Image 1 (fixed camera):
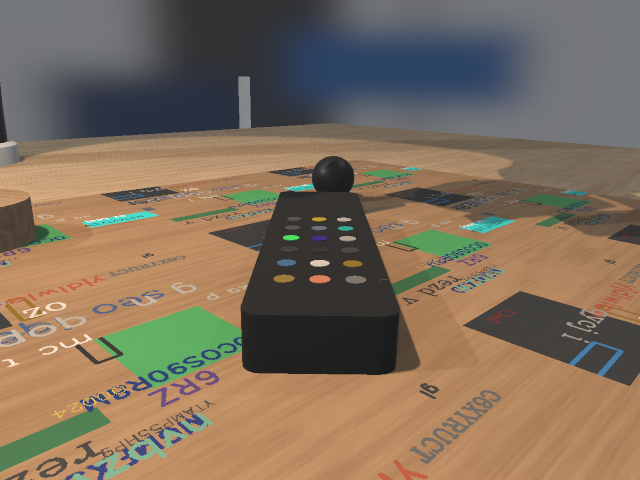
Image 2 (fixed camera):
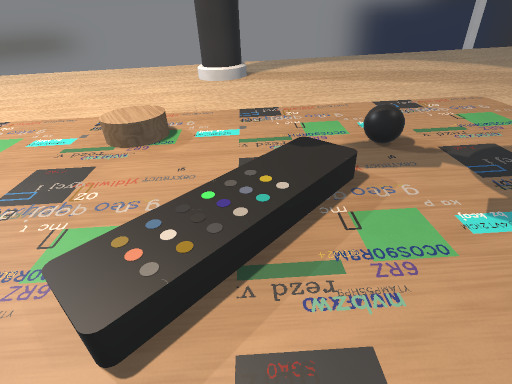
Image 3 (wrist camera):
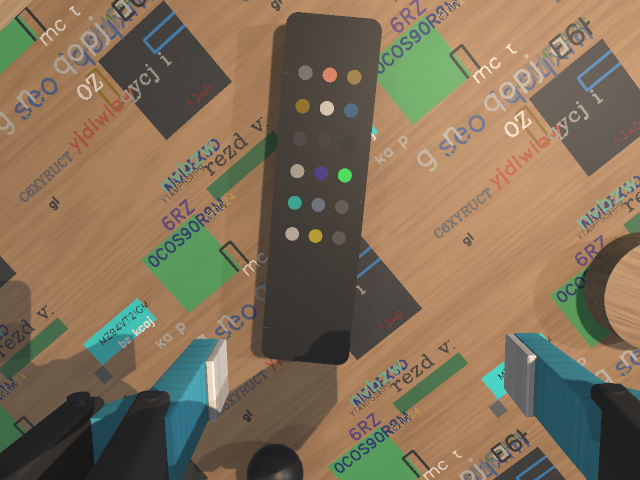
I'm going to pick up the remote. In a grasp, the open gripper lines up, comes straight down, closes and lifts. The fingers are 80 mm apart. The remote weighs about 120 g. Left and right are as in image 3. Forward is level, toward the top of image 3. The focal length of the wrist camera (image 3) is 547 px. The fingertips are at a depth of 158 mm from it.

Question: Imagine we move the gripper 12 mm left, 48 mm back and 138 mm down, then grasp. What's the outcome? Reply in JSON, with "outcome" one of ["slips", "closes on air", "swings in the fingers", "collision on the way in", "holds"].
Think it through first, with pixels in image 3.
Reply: Open fingertips: (252, 354) and (397, 352)
Their height above the table: 7 mm
Way in: clear.
The fingers overlap it by 12 mm from their tips.
Width at the pads: 46 mm
Once gripped, the pads press on it head-on.
Weight: about 120 g
Center of mass: (319, 195), 85 mm horizontally from the middle of where it's gripped
The pads can hold that.
Answer: {"outcome": "holds"}

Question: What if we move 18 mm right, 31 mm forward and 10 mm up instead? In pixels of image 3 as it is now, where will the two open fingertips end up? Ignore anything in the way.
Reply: (284, 267) and (590, 261)

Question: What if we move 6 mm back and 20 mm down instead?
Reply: (239, 361) and (483, 357)
